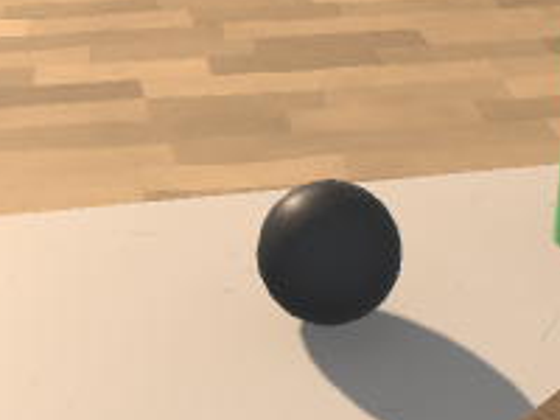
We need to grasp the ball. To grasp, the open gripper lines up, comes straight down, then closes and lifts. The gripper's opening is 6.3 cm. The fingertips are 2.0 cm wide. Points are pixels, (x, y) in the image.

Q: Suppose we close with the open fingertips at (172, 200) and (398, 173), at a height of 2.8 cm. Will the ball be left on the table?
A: Yes.
